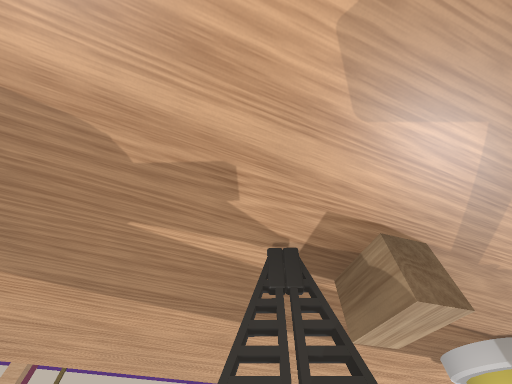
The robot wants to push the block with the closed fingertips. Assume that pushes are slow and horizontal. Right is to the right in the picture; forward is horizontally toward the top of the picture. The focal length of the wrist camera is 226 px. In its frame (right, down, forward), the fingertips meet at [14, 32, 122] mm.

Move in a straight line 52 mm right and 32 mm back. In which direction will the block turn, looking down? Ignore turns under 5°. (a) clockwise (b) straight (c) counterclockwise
c
